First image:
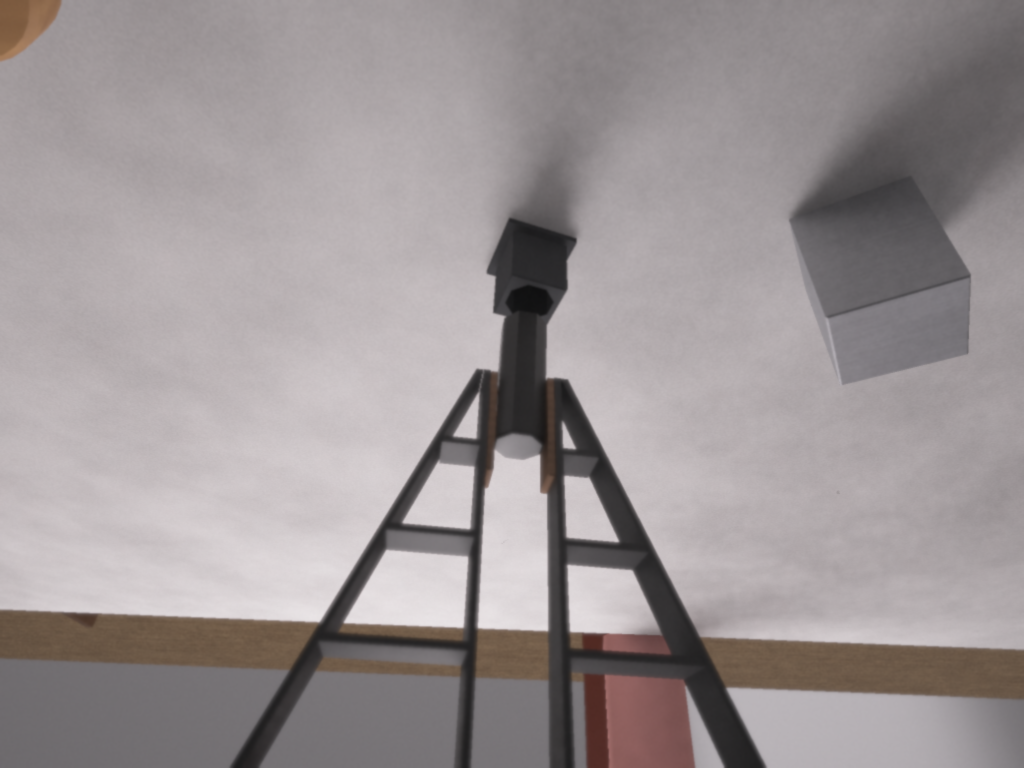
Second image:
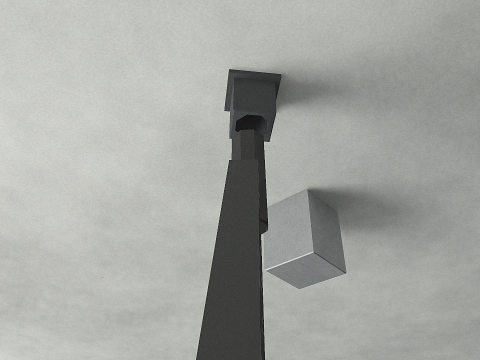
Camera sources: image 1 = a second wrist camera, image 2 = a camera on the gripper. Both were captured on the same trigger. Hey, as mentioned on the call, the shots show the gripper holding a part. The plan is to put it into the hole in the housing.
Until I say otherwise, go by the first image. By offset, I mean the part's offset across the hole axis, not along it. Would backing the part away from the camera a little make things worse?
Yes
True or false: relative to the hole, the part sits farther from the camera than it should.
True
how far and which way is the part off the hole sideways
1.1 mm left
